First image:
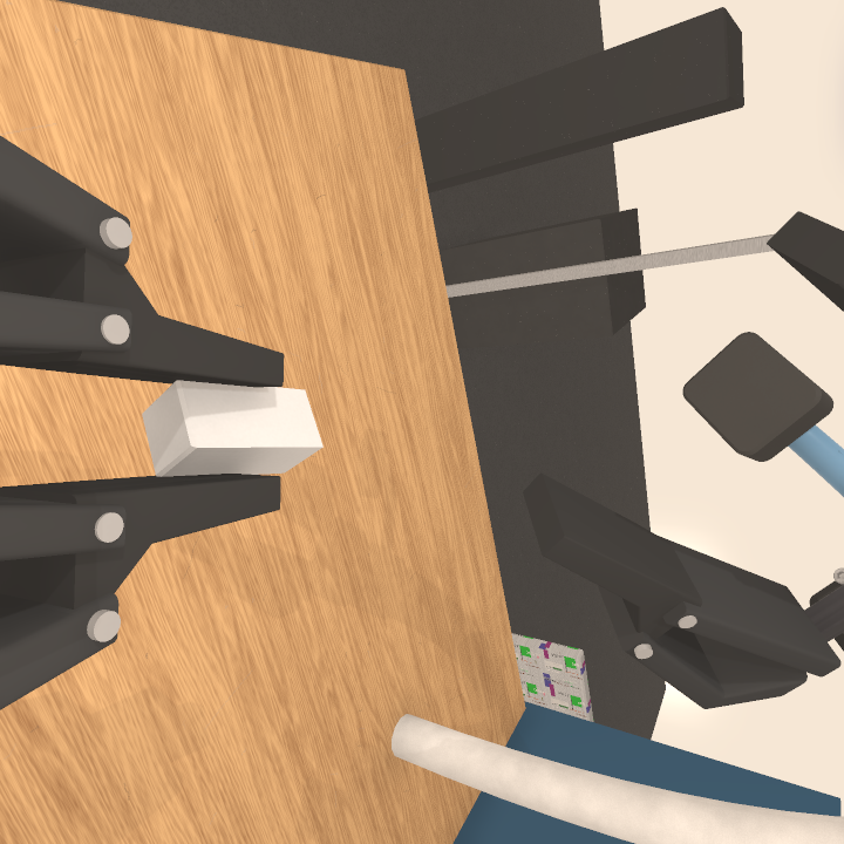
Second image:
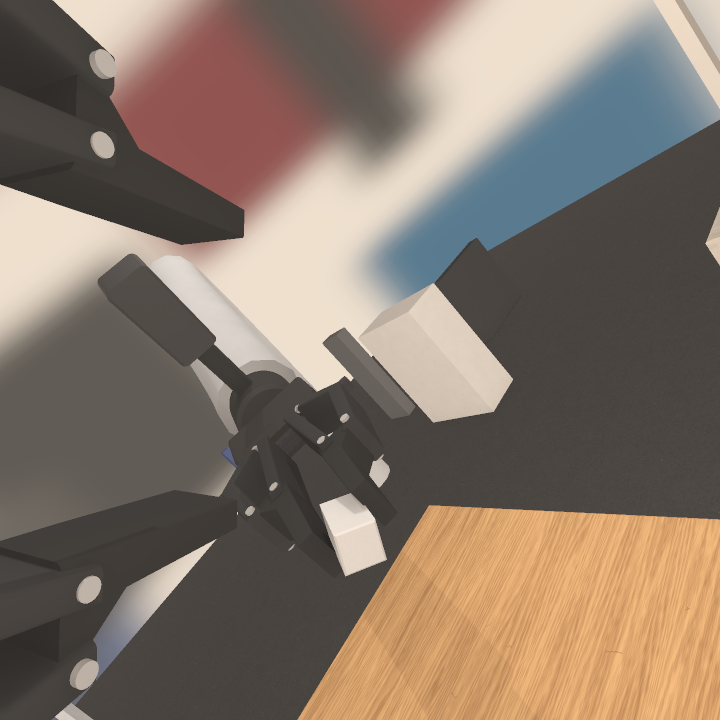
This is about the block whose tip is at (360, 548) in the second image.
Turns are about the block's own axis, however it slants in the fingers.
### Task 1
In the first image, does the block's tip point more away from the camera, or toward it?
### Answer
Away

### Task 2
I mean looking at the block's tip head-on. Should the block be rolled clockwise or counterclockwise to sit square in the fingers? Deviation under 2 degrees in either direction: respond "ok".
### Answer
Counterclockwise
